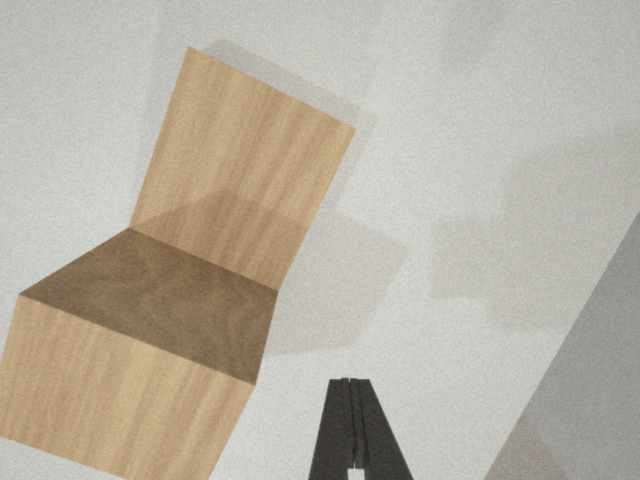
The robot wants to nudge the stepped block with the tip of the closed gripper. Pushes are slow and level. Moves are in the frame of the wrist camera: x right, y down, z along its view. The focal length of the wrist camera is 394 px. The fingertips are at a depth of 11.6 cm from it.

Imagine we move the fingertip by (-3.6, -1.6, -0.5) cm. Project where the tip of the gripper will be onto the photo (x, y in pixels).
(221, 338)

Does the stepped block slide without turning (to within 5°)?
No.
